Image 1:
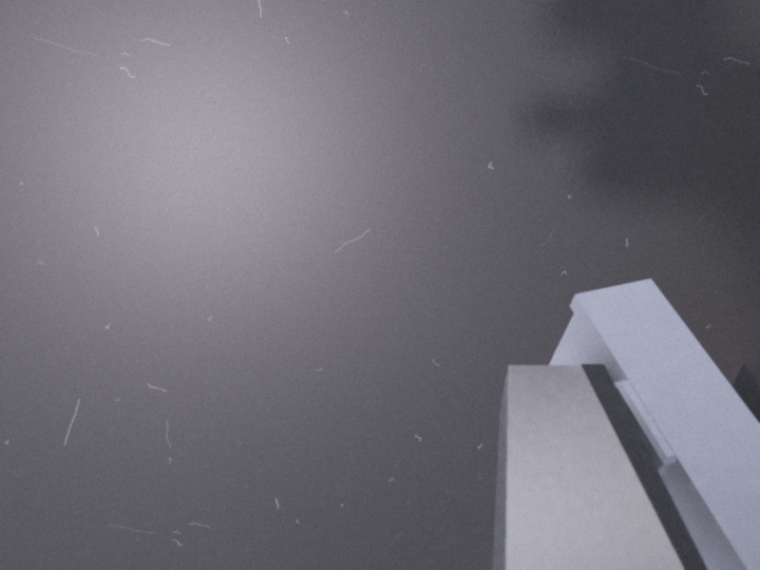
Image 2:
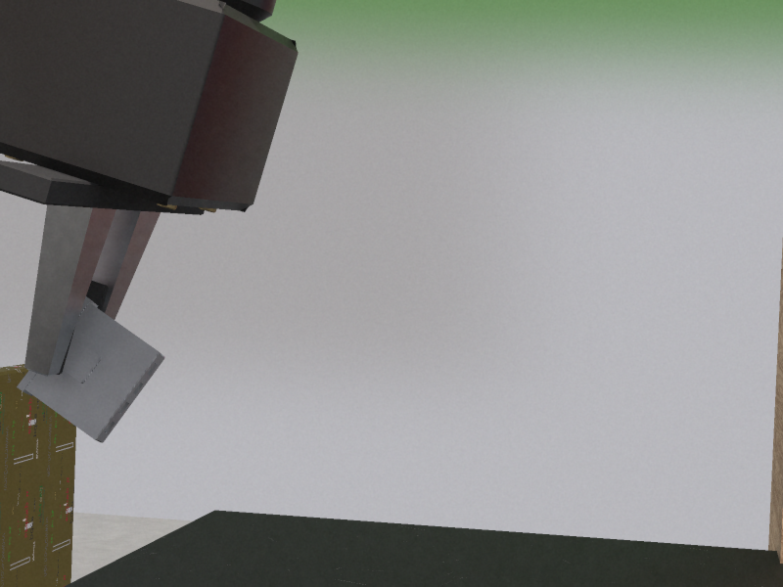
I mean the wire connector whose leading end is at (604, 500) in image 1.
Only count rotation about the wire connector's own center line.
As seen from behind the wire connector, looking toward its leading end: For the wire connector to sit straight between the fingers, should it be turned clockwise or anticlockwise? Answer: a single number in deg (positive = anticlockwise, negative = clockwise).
-15
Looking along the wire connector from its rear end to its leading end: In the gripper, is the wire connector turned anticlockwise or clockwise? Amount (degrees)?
15 degrees anticlockwise
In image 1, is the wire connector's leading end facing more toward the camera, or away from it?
Away
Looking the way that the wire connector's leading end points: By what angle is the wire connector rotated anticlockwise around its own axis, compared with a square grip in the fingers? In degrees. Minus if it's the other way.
15
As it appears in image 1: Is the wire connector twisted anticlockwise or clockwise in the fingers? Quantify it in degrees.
15 degrees anticlockwise
